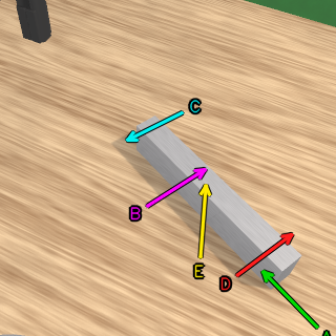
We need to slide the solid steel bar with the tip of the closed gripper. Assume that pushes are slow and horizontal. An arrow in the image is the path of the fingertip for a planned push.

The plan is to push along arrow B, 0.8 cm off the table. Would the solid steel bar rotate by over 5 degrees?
Yes
